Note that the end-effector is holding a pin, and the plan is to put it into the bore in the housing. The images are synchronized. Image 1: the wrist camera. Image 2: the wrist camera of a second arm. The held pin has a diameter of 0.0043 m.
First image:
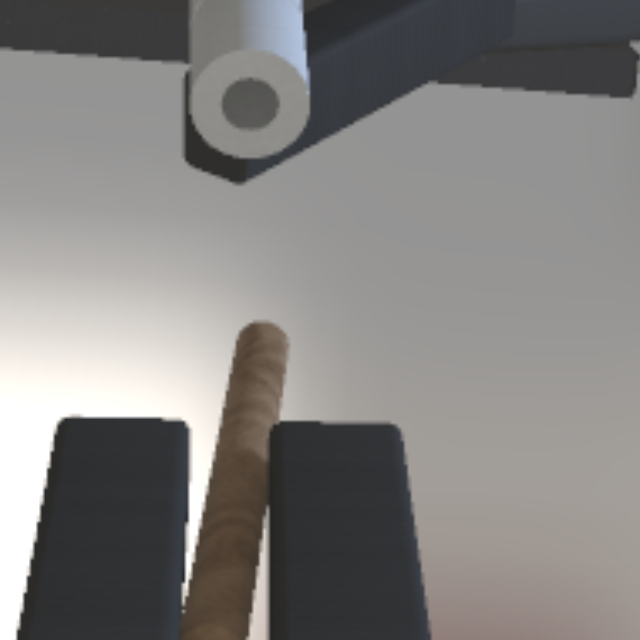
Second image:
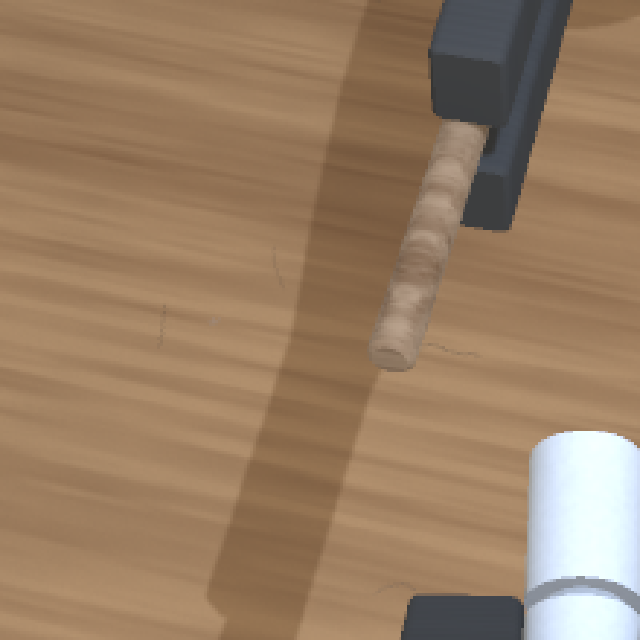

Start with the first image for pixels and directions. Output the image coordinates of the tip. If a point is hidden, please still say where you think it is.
(262, 343)
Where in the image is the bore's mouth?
(250, 104)
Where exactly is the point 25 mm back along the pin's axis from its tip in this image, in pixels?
(242, 462)
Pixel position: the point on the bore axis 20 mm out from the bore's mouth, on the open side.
(254, 218)
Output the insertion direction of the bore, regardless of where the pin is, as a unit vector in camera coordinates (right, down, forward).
[-0.05, -0.50, 0.86]
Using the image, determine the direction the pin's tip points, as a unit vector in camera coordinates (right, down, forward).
[0.03, -0.34, 0.94]
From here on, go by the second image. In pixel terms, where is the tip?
(389, 360)
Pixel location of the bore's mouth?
(587, 461)
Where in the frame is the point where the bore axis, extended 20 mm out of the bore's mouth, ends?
(592, 271)
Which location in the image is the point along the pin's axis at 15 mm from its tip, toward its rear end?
(430, 234)
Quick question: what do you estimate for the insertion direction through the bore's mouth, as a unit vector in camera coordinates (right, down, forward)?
[-0.02, 0.88, -0.48]
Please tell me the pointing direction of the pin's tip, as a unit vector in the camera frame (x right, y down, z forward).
[-0.19, 0.81, -0.55]
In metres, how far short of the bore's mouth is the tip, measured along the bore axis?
0.0089 m
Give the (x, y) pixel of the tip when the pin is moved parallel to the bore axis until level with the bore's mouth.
(382, 447)
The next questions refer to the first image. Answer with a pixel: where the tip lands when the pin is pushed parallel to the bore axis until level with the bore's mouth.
(260, 290)
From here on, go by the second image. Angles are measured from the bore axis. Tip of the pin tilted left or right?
Left
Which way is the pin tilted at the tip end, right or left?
Left
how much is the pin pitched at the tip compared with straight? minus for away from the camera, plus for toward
+4°
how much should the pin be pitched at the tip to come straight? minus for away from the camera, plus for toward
-4°
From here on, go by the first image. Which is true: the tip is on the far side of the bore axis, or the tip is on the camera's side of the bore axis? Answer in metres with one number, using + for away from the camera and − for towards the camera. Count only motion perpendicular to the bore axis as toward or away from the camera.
+0.0173
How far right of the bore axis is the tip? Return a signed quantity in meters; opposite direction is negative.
+0.0002
